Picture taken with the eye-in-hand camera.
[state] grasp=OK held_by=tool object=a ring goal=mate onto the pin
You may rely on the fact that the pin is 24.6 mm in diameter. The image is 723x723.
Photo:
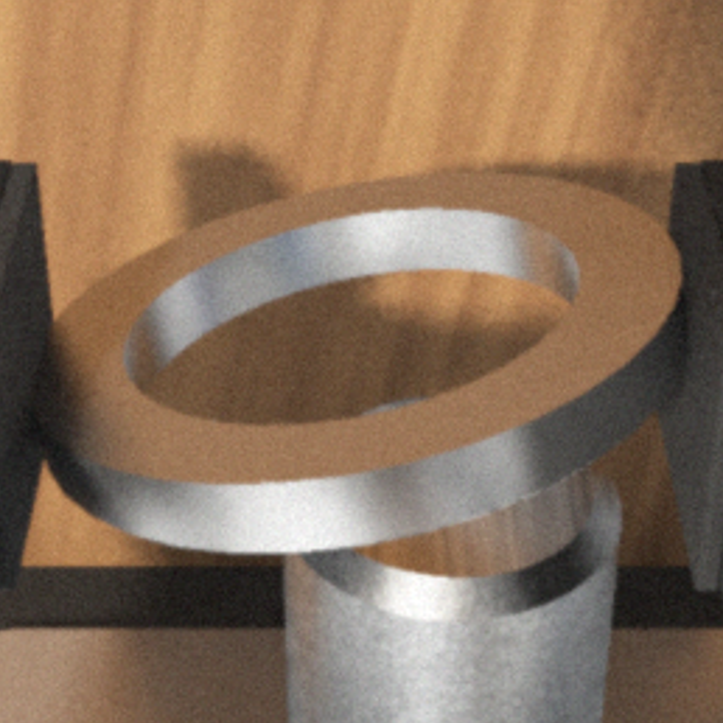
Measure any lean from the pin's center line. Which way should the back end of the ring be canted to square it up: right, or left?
It should be canted right.
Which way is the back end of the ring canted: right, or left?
It's canted left.
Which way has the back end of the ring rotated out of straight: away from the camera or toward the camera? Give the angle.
Away from the camera, 8°
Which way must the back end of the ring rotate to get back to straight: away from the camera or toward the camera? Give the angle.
Toward the camera, 8°
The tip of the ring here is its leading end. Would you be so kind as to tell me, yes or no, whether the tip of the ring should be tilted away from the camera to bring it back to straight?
Yes
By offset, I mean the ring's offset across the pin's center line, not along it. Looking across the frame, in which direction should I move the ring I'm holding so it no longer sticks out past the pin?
To the right.
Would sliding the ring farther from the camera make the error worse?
Yes
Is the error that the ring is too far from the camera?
Yes
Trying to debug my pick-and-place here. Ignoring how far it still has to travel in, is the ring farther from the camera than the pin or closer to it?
Farther
